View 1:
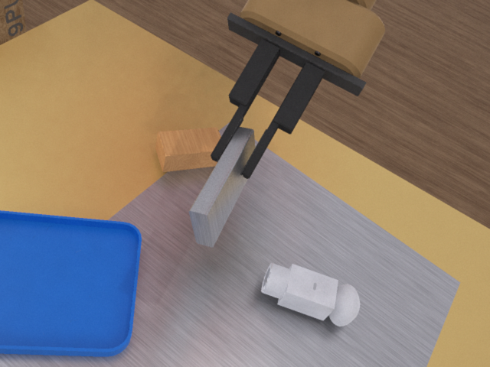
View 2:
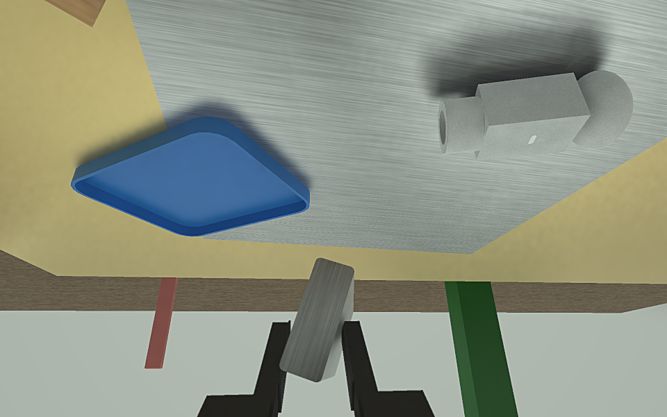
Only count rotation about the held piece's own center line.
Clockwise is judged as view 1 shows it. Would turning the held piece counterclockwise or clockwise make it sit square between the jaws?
Clockwise

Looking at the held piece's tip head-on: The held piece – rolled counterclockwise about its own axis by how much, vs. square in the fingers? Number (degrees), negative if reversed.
+19

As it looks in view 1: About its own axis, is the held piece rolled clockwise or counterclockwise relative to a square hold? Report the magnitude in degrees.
19° counterclockwise

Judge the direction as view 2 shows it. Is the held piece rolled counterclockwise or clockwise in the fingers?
Clockwise
